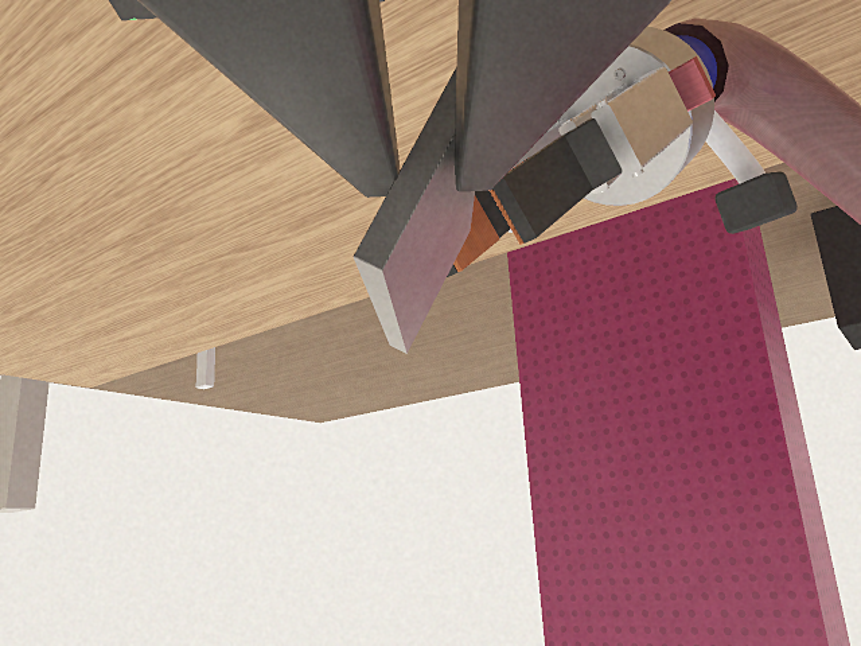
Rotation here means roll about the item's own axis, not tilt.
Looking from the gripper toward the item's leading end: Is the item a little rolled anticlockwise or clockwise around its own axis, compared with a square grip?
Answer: Clockwise
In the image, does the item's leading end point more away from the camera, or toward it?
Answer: Away
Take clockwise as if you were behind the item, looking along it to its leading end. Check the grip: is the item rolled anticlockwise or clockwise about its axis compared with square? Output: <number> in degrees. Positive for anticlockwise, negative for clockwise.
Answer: -30.0
